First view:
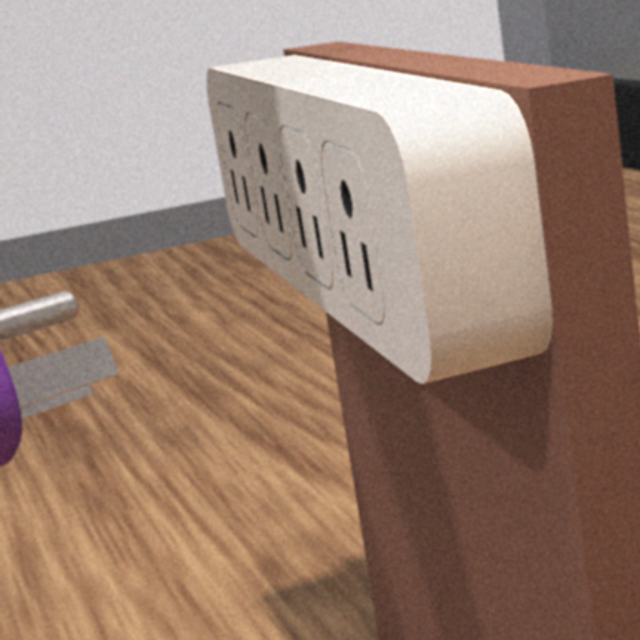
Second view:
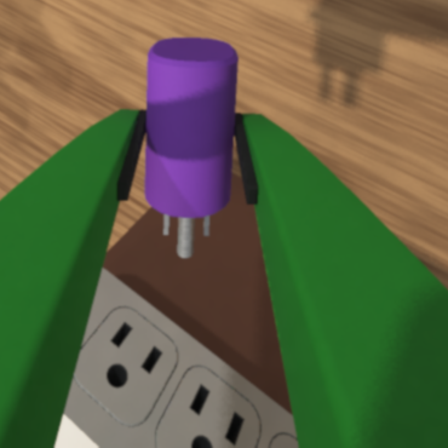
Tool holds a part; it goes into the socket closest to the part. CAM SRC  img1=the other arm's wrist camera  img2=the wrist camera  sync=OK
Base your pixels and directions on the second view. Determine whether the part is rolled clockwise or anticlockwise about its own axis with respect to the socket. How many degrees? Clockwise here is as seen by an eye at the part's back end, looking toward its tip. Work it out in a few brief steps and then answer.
Across its tip, its midline runs from (163, 239) to (208, 241)
Matched to the socket, that would run from (165, 233) to (206, 247)
So it's rolled about 25° anticlockwise
Answer: Anticlockwise, 25 degrees
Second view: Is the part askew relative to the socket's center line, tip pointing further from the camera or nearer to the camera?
Nearer
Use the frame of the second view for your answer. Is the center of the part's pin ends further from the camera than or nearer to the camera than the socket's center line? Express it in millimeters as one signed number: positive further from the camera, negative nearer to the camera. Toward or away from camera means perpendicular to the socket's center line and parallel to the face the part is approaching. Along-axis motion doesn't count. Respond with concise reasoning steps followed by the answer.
The second view: tip at (185, 240), socket at (128, 359)
The first view: tip at (86, 337), socket at (351, 231)
Let g be the gap along the axis, d the offset away from the second view's camera, and s the offset to the right in the second view
s ≈ 2.0 mm
In the second view it looks 32.8 mm out along the axis: 0.57 g + 0.82 d - 0.01 s = 32.8
In the first view it looks 44.9 mm out along the axis: 0.97 g + 0.01 d + 0.25 s = 44.9
Solving: g = 45.7 mm, d = 8.3 mm
Answer: 8.3
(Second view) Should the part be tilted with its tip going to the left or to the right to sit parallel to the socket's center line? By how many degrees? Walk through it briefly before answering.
Tip at (185, 240)
50 mm back along its center line: (191, 86)
If it were straight, that would be at (243, 107)
The difference has a component of 56.0 px to the left
At about 3.53 px/mm, that's 56.0 / 3.53 = 15.9 mm
Its back end leans asin(15.9 / 50) = 19° that way, so its tip points to the right
Answer: Left, 19 degrees
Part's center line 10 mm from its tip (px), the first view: (26, 356)
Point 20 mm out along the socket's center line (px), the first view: (236, 255)
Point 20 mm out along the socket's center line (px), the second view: (145, 317)
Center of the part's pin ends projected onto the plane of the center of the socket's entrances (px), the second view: (143, 339)
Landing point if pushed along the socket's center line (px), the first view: (358, 278)
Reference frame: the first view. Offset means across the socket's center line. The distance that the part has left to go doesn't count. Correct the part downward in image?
No
